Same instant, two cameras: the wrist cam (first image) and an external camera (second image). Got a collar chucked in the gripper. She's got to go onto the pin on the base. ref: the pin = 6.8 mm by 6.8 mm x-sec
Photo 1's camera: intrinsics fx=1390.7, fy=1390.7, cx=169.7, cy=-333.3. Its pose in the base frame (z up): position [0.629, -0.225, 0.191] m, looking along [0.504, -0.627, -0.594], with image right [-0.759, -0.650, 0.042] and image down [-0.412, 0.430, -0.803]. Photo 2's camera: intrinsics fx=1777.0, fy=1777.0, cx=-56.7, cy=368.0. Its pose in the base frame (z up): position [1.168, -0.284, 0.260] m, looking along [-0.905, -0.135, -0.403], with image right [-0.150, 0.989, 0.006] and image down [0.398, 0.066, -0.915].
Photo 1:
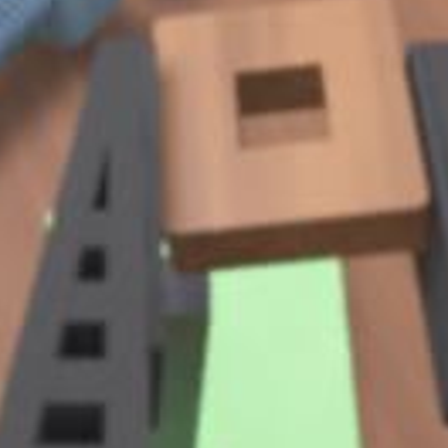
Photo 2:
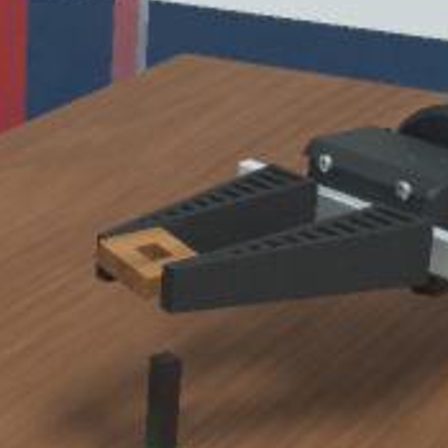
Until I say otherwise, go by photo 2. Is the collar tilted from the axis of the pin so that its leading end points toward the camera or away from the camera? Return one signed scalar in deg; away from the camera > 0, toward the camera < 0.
8

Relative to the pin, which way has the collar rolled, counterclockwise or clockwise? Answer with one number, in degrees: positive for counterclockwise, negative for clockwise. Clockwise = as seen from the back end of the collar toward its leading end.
1

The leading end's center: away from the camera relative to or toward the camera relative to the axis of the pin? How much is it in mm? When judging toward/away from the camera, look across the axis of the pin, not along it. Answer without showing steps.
away, 7.1 mm

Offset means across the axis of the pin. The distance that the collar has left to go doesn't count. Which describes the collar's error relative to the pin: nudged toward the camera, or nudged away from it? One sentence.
It's nudged away from the camera.

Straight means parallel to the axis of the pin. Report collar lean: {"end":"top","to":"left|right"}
{"end":"top","to":"right"}

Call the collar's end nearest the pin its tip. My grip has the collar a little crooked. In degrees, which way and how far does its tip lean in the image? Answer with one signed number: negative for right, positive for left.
7°
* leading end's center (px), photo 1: (288, 150)
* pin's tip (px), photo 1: (179, 285)
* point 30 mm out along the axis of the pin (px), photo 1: (194, 112)
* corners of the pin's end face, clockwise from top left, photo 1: (147, 254), (210, 255), (212, 316), (147, 315)
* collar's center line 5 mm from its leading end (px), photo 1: (283, 119)
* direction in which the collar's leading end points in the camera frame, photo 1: [0.15, 0.79, 0.59]
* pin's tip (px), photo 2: (166, 357)
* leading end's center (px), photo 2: (149, 273)
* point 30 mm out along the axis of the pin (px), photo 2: (171, 262)
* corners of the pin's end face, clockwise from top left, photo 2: (149, 355), (167, 351), (182, 358), (164, 363)
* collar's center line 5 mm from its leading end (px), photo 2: (152, 258)
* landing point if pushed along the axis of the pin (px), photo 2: (145, 346)
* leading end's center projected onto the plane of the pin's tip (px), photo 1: (268, 283)

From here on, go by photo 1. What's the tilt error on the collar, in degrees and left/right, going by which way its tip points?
11° right

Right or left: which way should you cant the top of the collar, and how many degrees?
Right, 11 degrees
